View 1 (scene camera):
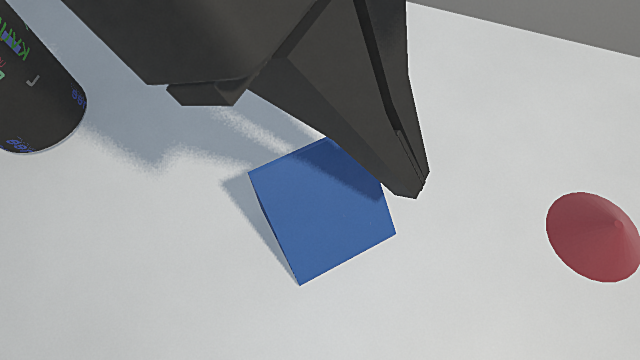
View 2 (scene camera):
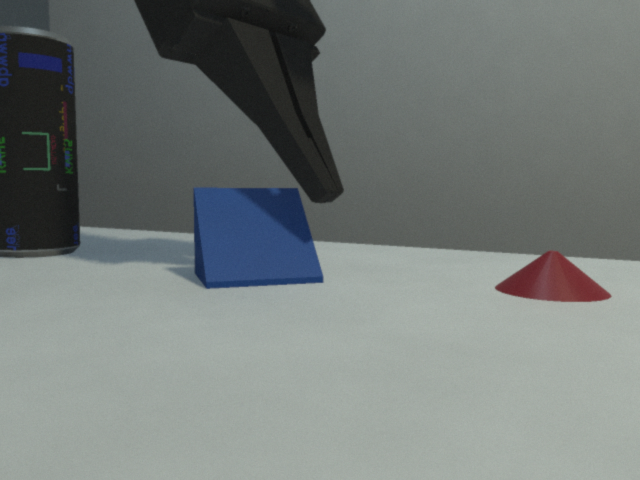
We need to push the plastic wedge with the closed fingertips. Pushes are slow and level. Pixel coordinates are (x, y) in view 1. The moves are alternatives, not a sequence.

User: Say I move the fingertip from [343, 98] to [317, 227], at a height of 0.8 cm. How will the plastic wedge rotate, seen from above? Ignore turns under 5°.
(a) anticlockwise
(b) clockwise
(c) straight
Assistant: b

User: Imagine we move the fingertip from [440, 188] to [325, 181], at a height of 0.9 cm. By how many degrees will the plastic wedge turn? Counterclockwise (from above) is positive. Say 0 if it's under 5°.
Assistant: 43

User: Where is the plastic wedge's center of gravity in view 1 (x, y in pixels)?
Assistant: [321, 200]

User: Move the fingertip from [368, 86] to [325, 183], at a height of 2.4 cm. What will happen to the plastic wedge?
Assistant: It slides, and turns clockwise by about 15° (seen from above).

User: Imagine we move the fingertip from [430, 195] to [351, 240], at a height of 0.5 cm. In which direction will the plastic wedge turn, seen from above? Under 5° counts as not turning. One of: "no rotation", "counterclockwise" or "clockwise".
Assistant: clockwise
